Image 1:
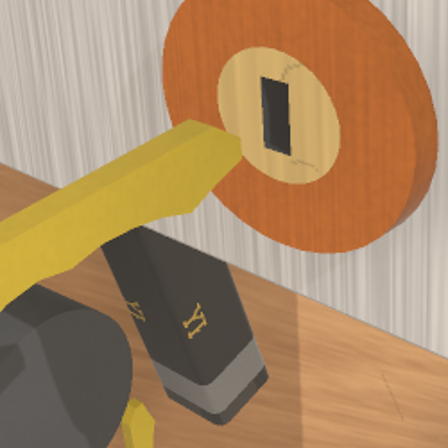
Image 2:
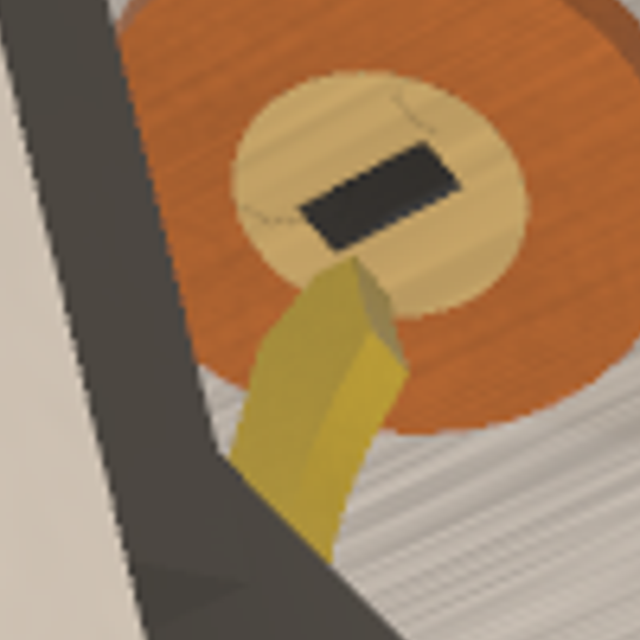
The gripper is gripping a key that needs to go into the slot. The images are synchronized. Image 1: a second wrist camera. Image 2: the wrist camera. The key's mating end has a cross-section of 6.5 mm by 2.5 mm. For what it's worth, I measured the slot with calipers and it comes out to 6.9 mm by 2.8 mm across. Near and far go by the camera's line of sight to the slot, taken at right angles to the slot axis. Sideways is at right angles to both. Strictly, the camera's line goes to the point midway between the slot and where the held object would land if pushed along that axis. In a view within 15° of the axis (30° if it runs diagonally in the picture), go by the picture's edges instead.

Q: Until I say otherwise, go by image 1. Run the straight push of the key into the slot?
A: Yes. It's lined up and straight, so guide it straight in.
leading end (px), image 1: (229, 144)
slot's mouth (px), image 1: (276, 116)
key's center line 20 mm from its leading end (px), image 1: (49, 246)
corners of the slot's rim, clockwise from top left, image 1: (260, 75), (288, 83), (291, 156), (264, 147)
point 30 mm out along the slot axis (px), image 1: (7, 268)
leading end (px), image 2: (353, 285)
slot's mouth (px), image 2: (379, 197)
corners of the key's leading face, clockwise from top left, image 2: (316, 273), (354, 254), (390, 297), (353, 316)
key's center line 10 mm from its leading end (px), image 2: (311, 444)
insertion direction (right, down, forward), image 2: [0.18, -0.76, 0.63]
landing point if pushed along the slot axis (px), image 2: (377, 195)
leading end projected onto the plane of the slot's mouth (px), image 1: (277, 116)
